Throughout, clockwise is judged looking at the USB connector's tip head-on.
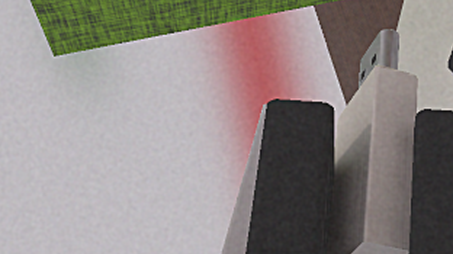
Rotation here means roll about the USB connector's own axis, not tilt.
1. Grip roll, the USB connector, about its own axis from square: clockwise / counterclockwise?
counterclockwise

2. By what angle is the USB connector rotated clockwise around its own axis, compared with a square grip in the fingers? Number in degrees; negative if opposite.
-19
